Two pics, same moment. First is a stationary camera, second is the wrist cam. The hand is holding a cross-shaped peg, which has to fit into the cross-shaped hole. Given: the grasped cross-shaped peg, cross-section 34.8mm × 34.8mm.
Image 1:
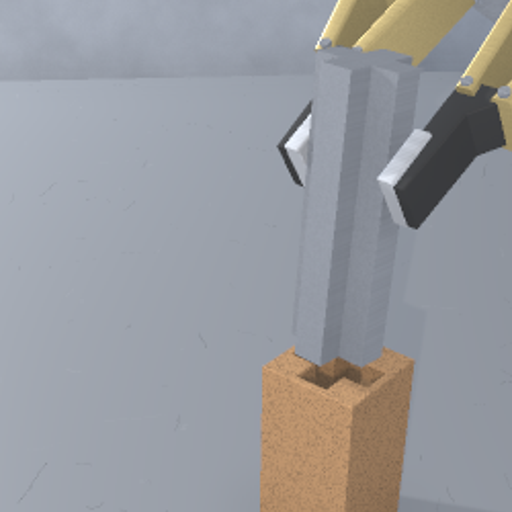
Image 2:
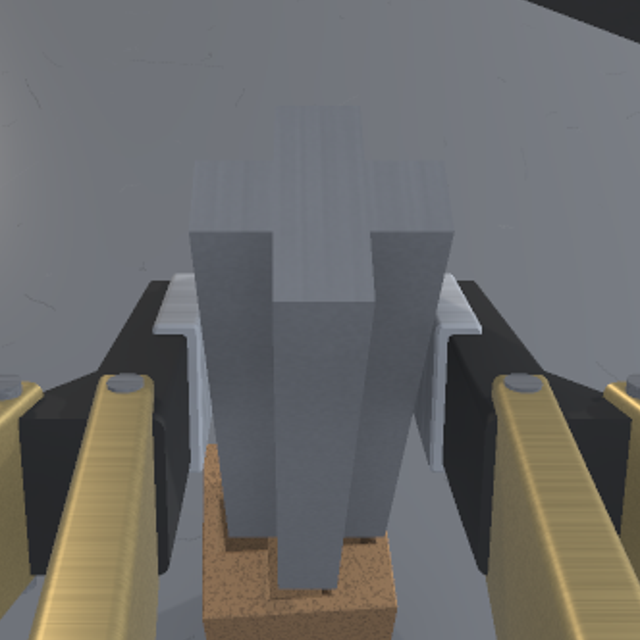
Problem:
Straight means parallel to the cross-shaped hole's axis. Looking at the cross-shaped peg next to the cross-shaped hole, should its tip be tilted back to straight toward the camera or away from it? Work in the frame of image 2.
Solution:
Its tip should be tilted back toward the camera.
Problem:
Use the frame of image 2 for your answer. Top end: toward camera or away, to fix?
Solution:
away
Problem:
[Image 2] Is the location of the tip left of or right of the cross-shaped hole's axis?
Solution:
right
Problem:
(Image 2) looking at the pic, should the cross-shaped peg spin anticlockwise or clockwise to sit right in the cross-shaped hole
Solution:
anticlockwise
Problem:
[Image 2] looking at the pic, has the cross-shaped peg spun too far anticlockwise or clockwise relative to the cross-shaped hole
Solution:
clockwise
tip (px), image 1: x=335, y=345
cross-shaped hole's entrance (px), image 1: x=339, y=362
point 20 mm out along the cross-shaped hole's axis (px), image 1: x=342, y=318
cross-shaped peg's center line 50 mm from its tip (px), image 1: x=349, y=225
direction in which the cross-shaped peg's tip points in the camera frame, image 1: [-0.09, 0.87, 0.48]
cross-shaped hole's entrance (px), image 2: x=294, y=519
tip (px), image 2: x=306, y=509
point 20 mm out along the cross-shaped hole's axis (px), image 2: x=293, y=477
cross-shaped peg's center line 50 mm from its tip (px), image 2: x=310, y=406
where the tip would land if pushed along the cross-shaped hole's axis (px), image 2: x=306, y=522
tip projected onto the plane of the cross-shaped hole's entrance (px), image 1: x=335, y=358
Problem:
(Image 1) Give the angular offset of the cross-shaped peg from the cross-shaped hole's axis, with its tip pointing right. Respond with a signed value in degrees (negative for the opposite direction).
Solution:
-2
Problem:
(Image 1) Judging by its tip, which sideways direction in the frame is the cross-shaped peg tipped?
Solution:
Left
